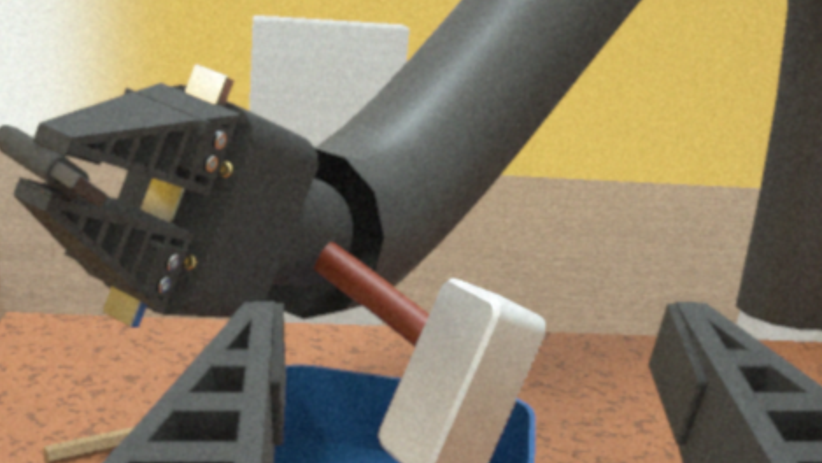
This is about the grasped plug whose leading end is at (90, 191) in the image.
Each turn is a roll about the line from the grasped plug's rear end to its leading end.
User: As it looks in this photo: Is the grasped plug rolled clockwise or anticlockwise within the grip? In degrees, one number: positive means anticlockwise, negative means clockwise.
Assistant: -15.2
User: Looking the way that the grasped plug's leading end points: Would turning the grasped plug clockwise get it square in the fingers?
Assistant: Yes
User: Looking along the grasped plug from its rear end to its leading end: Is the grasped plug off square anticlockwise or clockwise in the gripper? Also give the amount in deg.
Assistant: Anticlockwise, 15.2°
